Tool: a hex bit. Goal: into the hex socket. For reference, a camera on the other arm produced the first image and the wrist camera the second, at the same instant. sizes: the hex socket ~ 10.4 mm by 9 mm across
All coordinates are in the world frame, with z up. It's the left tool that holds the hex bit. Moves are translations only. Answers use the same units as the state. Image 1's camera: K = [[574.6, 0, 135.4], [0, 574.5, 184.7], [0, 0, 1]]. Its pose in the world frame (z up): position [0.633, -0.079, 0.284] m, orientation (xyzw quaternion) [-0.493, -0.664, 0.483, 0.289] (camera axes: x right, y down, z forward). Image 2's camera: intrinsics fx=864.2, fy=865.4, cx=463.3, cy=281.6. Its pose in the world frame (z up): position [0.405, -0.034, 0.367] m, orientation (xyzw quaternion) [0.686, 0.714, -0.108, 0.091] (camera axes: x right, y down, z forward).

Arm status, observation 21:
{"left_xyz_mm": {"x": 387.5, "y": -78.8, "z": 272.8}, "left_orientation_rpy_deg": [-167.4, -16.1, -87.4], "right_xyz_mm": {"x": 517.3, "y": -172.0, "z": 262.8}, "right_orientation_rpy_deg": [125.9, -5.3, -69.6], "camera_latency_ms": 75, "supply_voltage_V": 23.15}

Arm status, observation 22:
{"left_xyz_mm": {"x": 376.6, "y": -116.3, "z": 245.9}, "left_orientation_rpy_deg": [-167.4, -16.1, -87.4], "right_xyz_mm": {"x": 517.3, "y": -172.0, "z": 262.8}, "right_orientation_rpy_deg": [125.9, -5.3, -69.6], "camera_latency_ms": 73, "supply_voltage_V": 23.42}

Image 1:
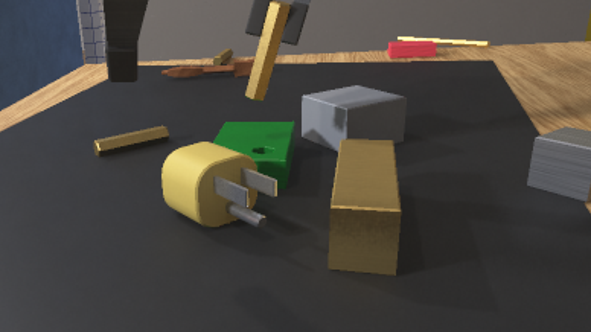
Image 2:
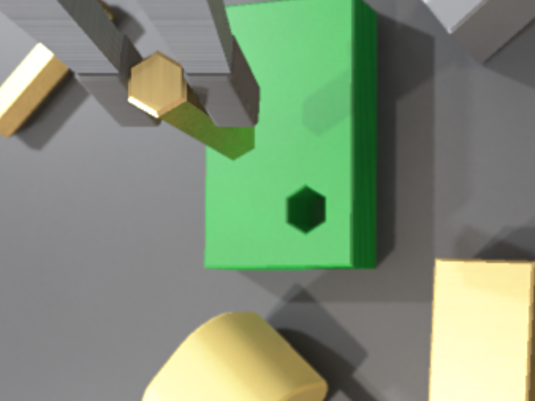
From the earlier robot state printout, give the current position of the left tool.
{"x": 376.6, "y": -116.3, "z": 245.9}
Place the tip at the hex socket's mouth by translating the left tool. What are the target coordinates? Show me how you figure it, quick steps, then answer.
Now at {"x": 376.6, "y": -116.3, "z": 245.9}
Move by {"x": 11.8, "y": 5.5, "z": -20.8}
x: 376.6 + 11.8 = 388.4
y: -116.3 + 5.5 = -110.8
z: 245.9 - 20.8 = 225.1
Answer: {"x": 388.4, "y": -110.8, "z": 225.1}
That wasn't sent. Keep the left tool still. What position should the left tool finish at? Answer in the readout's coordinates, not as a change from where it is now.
{"x": 376.6, "y": -116.3, "z": 245.9}
